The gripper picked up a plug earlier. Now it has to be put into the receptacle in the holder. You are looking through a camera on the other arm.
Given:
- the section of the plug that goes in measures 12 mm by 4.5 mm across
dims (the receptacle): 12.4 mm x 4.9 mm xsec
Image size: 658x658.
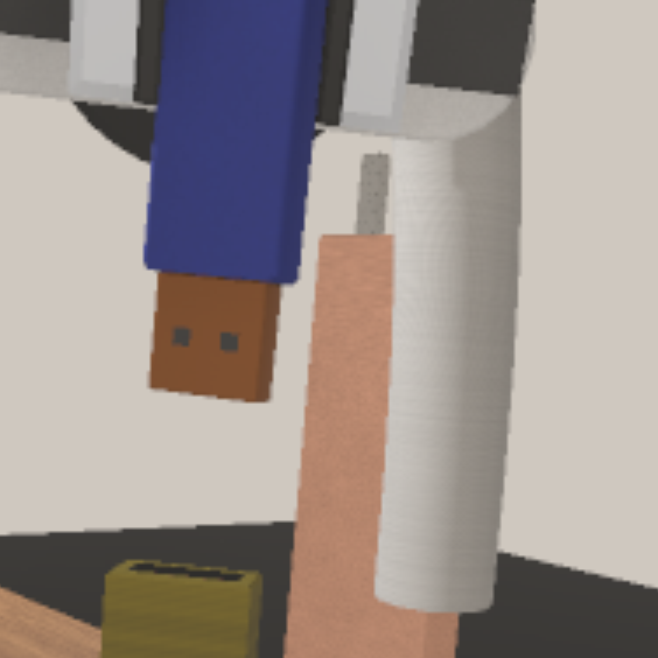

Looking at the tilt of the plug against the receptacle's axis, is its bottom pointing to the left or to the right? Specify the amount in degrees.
left, 1 deg

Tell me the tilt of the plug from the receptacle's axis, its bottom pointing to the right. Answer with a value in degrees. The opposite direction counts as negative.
-1

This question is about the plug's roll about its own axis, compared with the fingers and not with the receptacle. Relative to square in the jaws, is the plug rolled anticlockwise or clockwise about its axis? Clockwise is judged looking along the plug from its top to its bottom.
clockwise

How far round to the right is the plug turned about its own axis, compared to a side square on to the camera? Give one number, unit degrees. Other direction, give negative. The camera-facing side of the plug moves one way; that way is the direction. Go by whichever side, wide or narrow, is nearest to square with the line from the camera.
-24

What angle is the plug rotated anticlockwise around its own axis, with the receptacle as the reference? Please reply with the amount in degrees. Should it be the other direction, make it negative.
-13

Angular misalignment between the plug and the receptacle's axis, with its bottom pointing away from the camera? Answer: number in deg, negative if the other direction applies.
1

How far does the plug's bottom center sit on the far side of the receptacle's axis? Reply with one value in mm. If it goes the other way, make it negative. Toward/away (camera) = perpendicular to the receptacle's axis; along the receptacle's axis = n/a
-8
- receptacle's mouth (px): (186, 572)
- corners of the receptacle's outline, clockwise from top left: (126, 570), (137, 562), (245, 573), (237, 582)
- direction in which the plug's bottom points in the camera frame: [-0.11, 0.98, 0.15]
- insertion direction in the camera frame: [-0.09, 0.99, 0.14]
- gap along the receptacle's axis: 20 mm
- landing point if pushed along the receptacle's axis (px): (195, 586)
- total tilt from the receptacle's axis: 2 deg
